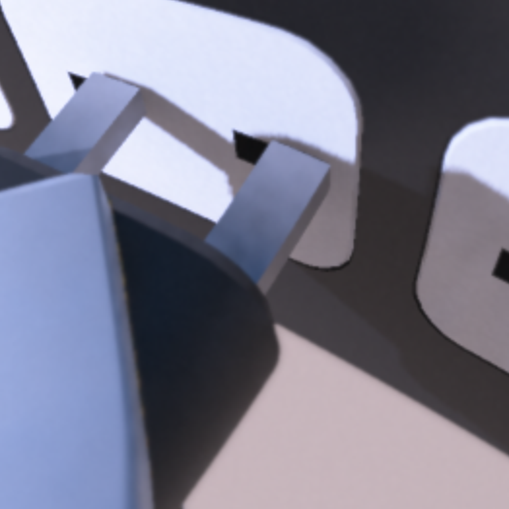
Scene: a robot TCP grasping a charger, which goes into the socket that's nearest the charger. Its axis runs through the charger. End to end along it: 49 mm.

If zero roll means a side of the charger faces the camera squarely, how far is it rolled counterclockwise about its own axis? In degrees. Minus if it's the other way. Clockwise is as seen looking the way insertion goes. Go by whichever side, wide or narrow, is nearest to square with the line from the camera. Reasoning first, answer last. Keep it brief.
Across its tip, its midline runs from [99, 81] to [332, 174]
Square to the camera, that would run from [96, 42] to [316, 206]
So it's rolled about 28° counterclockwise
So: 28

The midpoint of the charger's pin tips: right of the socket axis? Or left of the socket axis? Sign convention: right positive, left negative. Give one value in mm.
2.9

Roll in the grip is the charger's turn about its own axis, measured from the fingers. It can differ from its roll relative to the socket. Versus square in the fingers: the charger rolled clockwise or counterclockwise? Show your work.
Across its tip, its midline runs from [99, 81] to [332, 174]
Square in the fingers, that would run from [101, 84] to [332, 170]
So it's rolled about 3° clockwise
So: Clockwise

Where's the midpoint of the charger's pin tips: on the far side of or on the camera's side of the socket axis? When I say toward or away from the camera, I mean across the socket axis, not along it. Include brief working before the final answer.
Tip at [208, 121], socket at [174, 120]
Gap along the axis ≈ 0.2 mm
Pushed straight in, it lands at [209, 120]
Its miss has a component of 22.1 px towards the camera
Scale that way ≈ 4.93 px/mm
Offset = 22.1 / 4.93 = 4.5 mm
So: Camera's side

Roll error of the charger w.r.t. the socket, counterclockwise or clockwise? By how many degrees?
Clockwise, 2°

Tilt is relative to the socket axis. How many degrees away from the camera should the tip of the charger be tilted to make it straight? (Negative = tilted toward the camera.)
2°

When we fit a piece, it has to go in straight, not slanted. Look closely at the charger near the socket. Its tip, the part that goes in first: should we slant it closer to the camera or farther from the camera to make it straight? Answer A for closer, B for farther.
B
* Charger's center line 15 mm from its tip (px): [128, 230]
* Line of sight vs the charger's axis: 59°
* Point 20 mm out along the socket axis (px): [65, 256]
